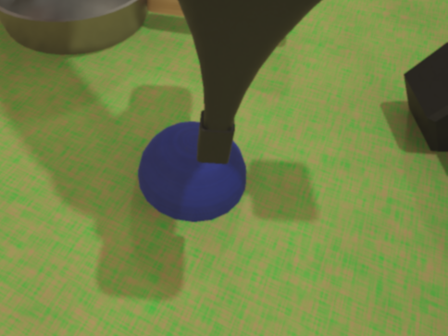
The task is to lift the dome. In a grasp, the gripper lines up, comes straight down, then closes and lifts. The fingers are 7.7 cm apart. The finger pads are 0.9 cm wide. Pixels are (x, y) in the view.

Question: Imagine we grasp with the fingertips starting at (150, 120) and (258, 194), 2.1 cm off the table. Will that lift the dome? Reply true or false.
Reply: false
